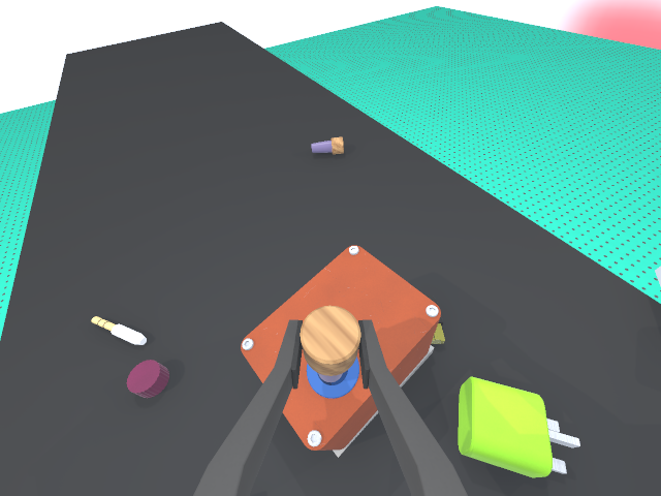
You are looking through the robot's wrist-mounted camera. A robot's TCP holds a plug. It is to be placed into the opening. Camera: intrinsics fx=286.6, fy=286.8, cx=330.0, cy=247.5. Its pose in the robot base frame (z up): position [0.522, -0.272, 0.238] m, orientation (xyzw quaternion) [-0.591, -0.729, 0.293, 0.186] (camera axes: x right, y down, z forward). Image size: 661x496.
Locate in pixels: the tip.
(330, 368)
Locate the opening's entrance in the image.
(332, 368)
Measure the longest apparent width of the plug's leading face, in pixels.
26
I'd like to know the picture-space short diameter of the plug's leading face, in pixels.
25
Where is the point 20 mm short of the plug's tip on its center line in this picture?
(330, 355)
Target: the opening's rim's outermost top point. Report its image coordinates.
(332, 351)
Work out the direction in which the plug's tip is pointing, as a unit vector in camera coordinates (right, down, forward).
[0.00, 0.63, 0.78]
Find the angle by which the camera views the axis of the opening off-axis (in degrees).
16
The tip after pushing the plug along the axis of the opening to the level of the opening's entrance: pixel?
(333, 372)
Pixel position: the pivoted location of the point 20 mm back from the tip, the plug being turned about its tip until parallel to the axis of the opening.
(322, 359)
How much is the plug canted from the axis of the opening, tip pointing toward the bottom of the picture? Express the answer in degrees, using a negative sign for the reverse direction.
+4
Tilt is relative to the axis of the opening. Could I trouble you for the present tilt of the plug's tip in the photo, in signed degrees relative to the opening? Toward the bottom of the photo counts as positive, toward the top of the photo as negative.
+4°
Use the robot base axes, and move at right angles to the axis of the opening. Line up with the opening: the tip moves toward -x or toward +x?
-x
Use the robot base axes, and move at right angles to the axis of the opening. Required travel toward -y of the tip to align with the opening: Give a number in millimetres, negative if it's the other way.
+1.2
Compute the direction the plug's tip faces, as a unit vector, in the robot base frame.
[0.00, -0.08, -1.00]
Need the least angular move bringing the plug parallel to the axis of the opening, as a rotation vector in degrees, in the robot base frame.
[9, 6, -1]
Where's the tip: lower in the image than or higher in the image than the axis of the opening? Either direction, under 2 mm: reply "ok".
lower
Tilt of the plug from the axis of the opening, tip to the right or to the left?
left
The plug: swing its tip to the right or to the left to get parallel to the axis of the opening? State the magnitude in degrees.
10° right
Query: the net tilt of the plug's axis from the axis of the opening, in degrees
11
